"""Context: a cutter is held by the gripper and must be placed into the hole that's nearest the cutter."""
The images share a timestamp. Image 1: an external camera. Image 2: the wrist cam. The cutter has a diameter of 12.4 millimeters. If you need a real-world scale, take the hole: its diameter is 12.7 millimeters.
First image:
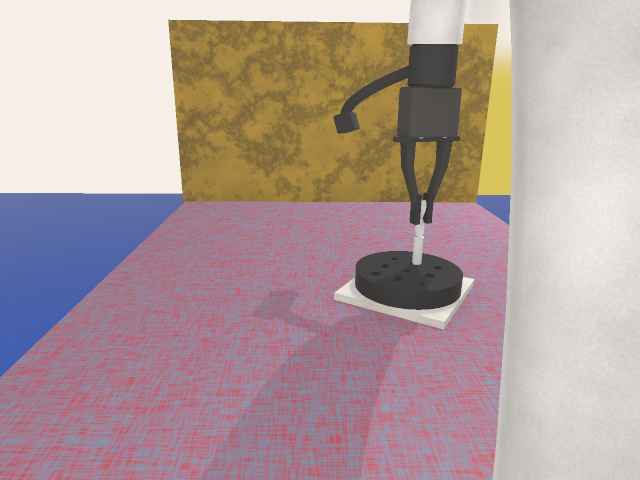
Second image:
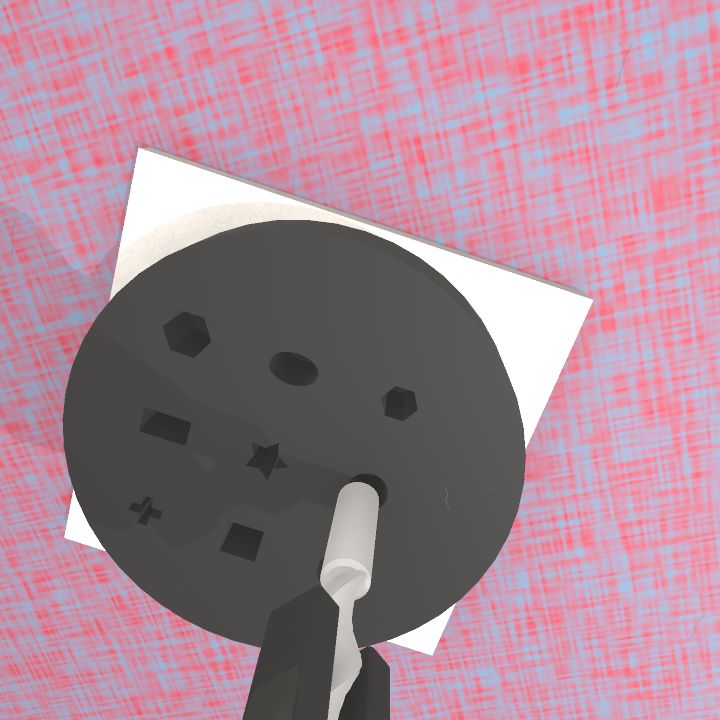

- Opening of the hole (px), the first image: (415, 263)
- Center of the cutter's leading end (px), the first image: (416, 263)
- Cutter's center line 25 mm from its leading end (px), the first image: (418, 246)
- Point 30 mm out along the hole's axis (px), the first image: (416, 242)
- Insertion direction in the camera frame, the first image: [-0.01, 0.95, 0.31]
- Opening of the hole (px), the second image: (366, 492)
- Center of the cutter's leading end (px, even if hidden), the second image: (358, 498)
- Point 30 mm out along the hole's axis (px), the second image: (358, 552)
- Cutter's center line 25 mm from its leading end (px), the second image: (350, 547)
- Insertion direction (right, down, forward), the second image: [0.08, -0.31, 0.95]
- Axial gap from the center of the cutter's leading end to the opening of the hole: 0 mm
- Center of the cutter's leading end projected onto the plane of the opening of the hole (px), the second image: (358, 498)
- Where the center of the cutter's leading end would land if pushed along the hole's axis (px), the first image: (416, 263)
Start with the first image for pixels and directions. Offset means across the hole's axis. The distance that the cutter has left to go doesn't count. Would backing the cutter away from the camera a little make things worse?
No
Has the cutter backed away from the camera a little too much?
No
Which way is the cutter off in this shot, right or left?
It's off to the right.
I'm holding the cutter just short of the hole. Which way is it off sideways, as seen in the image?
Right.
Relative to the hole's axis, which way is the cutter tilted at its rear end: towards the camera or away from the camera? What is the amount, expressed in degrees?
0 degrees
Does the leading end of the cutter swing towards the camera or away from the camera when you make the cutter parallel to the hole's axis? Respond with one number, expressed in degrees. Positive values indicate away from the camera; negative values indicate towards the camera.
0
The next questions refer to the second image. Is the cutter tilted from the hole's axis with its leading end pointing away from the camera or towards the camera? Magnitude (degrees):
0 degrees
